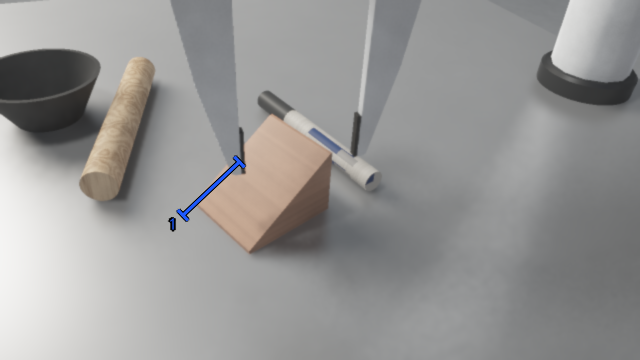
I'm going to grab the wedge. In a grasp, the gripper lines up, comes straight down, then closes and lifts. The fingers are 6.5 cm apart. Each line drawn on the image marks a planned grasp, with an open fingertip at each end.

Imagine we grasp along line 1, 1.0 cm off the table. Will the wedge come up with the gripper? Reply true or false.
false
